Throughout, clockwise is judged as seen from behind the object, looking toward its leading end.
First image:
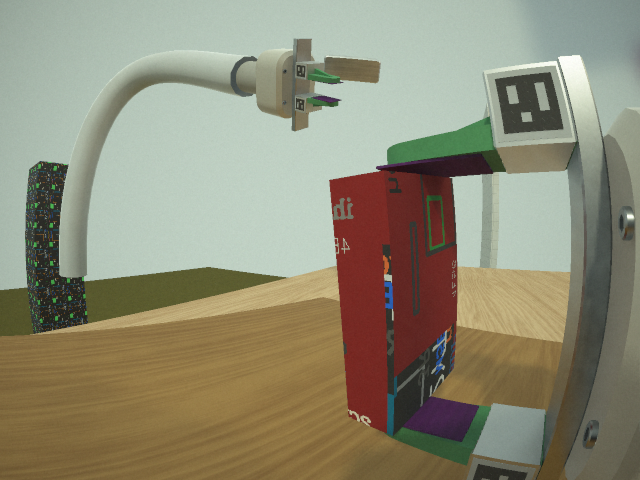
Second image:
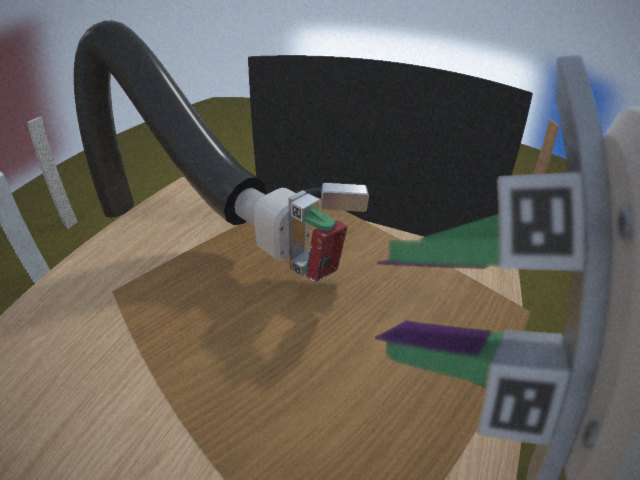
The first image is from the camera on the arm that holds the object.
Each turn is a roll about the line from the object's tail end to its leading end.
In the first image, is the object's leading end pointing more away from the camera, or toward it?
Away

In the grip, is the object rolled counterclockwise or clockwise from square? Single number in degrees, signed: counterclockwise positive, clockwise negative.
8
